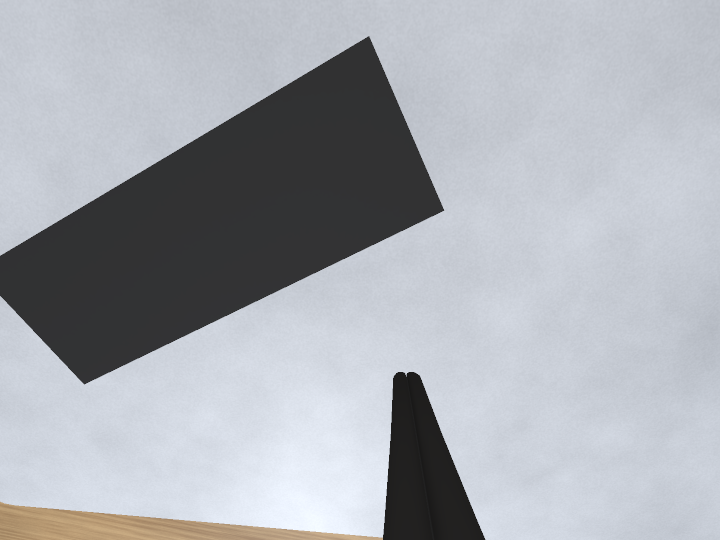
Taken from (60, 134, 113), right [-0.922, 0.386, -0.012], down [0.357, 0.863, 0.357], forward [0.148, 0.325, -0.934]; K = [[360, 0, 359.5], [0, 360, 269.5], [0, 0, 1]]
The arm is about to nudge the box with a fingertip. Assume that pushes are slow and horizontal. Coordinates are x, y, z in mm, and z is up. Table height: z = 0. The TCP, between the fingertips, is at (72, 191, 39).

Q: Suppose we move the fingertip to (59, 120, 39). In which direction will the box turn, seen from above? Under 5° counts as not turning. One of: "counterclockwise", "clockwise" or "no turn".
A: counterclockwise
